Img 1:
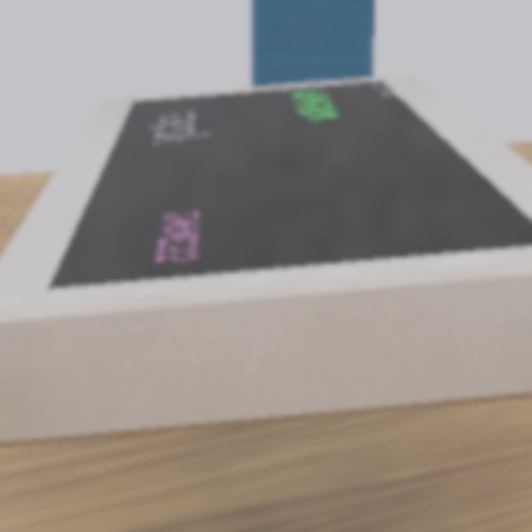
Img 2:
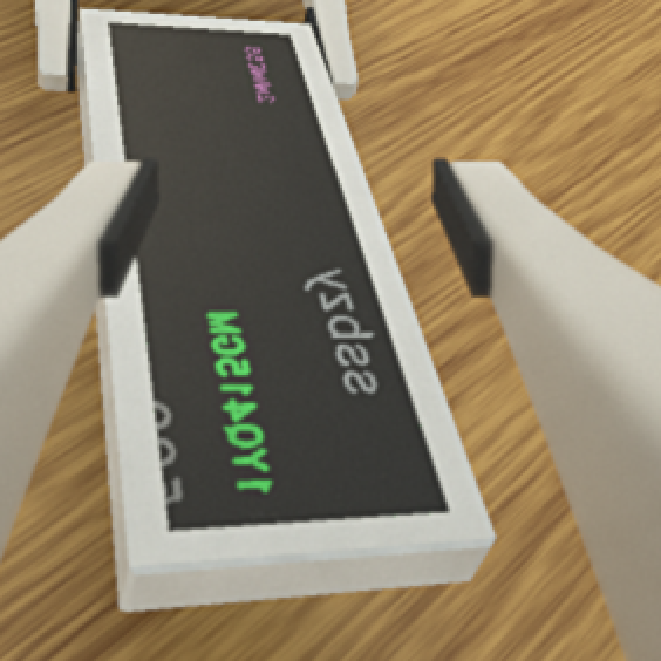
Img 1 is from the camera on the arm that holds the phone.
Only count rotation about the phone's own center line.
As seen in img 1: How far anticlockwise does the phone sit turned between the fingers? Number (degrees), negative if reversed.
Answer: 4
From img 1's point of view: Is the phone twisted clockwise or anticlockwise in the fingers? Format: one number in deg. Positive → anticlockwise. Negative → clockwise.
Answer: 4
